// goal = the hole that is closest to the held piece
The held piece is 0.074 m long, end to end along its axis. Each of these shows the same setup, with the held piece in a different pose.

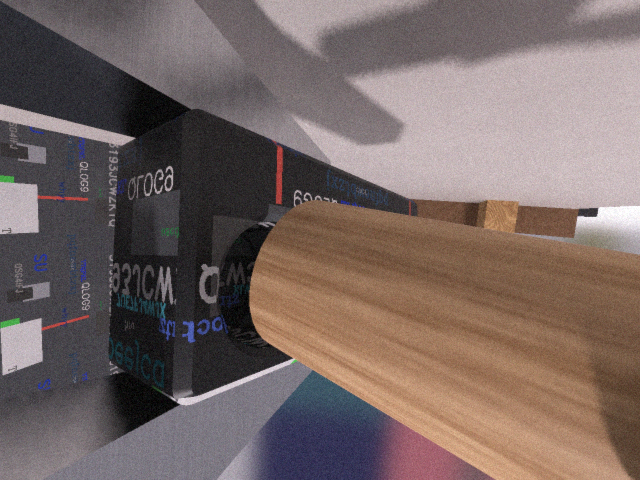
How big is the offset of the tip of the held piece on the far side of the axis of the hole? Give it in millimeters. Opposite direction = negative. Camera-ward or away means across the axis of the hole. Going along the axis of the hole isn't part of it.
-10.4
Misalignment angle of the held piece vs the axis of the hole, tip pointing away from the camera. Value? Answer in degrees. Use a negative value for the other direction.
-2
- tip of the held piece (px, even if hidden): (300, 271)

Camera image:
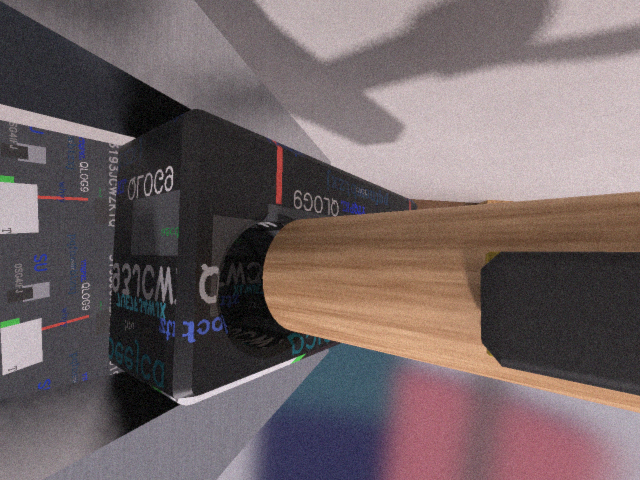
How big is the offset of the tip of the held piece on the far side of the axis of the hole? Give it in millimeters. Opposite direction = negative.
+4.0
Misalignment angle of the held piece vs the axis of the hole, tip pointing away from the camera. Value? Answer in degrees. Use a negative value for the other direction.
+2
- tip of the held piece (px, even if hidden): (299, 274)
